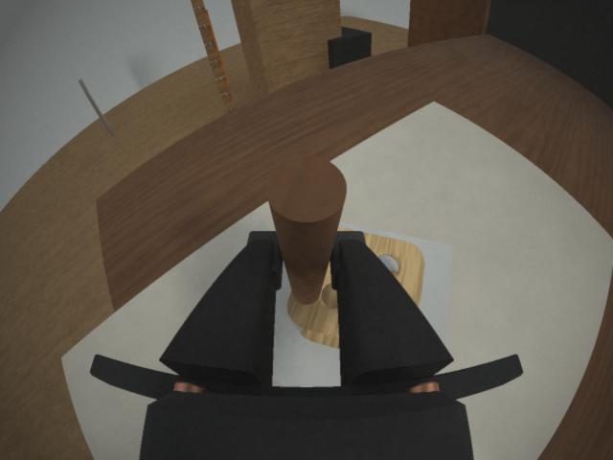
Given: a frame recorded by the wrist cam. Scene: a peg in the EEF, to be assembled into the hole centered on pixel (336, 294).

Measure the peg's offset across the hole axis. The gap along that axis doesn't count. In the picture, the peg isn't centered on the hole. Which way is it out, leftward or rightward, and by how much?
Leftward, 14.6 mm

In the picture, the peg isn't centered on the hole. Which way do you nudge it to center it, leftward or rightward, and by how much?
Rightward, 14.6 mm

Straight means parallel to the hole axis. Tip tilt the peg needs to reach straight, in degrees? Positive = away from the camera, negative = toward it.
-9.3°

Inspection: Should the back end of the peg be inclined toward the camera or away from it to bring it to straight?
The back end should be inclined 9.3° away from the camera.

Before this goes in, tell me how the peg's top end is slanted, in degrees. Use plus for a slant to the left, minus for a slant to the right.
-4.8°

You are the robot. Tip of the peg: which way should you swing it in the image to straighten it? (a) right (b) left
a
